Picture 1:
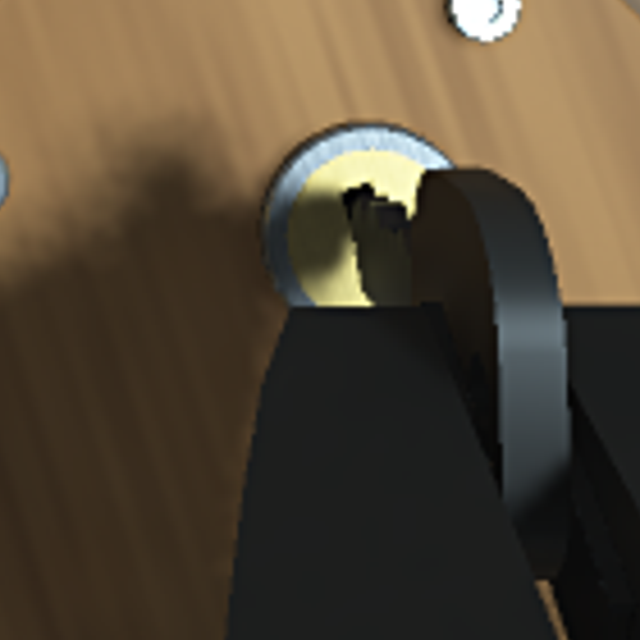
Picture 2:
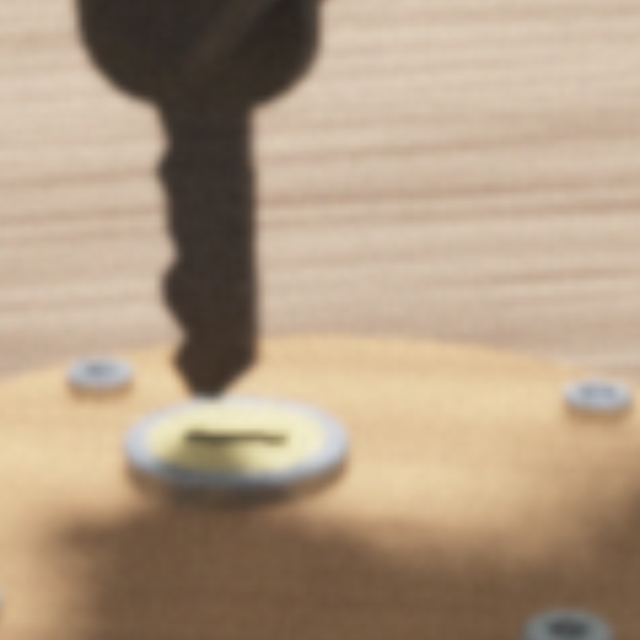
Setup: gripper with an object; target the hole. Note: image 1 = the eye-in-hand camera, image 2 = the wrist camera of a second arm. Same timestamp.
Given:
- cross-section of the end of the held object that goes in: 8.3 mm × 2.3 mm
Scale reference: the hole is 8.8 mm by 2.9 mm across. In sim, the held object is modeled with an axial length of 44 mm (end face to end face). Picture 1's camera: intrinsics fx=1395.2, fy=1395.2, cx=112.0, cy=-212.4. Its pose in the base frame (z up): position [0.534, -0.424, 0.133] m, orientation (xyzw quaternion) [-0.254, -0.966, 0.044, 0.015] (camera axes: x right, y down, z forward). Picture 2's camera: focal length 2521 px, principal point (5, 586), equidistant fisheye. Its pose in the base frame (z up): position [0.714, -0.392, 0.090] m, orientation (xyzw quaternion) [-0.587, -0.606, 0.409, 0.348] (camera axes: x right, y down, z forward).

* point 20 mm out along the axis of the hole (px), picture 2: (229, 197)
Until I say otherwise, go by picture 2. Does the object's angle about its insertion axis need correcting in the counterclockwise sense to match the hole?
Yes.
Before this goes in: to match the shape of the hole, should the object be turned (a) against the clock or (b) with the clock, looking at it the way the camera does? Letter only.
a
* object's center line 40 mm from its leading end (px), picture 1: (513, 396)
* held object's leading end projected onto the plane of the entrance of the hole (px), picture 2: (210, 438)
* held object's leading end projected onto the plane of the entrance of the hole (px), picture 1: (358, 216)
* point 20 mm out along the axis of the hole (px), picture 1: (429, 304)
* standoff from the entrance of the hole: 3.6 mm
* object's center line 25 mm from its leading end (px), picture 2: (199, 90)
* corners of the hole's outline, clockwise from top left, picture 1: (338, 191), (371, 180), (407, 283), (374, 295)
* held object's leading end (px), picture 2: (209, 396)
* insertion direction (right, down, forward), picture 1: [-0.01, 0.09, 1.00]
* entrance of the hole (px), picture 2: (235, 437)
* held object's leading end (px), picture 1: (367, 226)
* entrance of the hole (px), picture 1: (372, 237)
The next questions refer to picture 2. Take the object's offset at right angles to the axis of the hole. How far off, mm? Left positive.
2.0 mm
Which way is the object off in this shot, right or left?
It's off to the left.
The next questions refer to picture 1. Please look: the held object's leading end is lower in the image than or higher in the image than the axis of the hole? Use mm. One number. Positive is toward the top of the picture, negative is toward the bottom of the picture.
1.7
